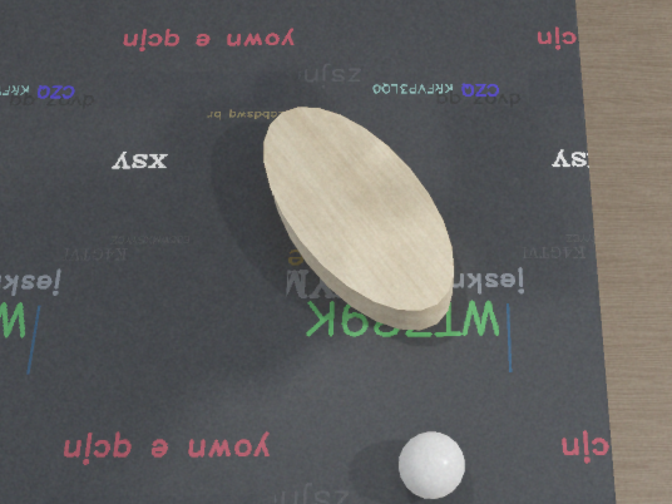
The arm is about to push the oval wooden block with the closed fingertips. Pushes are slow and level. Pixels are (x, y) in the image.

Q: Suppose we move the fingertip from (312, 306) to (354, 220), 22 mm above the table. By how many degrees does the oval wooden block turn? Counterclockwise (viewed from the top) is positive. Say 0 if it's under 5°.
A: 0
